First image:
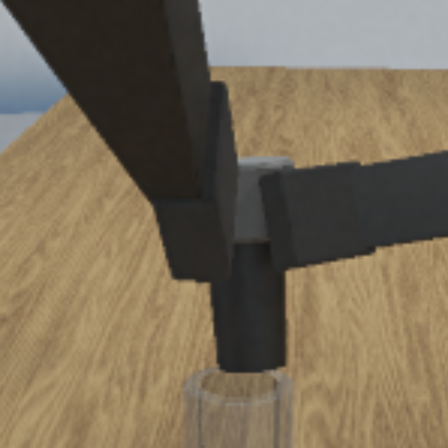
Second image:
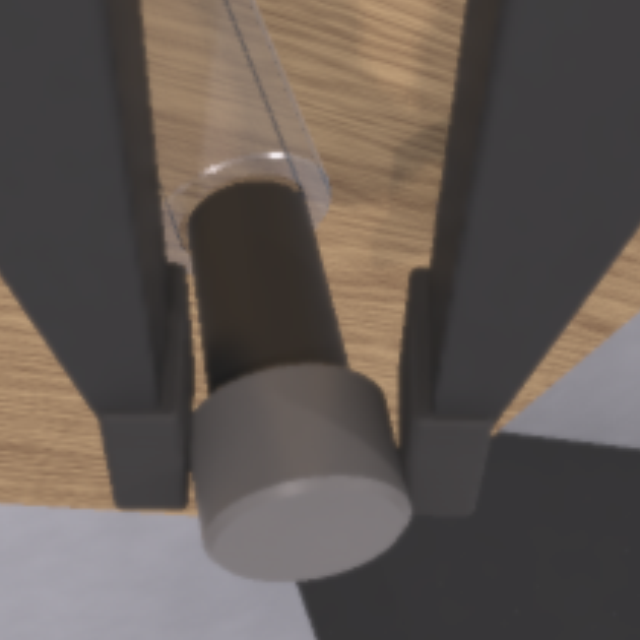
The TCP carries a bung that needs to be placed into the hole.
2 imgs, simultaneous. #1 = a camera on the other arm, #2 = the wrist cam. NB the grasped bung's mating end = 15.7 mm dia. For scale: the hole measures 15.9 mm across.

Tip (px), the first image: (252, 365)
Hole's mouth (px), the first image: (238, 382)
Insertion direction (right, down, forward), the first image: [-0.02, 0.96, 0.30]
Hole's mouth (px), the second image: (242, 220)
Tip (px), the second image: (248, 221)
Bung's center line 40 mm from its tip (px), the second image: (306, 524)
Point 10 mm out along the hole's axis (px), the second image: (268, 287)
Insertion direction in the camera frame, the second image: [-0.30, -0.85, 0.43]
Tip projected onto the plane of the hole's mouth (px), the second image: (240, 201)
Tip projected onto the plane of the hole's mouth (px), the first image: (252, 378)

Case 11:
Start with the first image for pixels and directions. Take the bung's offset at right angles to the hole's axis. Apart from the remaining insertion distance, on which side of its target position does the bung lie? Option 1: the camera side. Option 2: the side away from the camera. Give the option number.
2

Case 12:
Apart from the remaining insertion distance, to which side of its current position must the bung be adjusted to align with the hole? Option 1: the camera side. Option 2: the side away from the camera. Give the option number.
1

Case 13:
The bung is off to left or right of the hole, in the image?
Right

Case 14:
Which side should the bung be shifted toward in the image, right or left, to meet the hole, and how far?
Left, 3 mm

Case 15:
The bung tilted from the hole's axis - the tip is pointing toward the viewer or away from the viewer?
Toward

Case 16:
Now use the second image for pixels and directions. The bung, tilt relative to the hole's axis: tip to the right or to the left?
Right
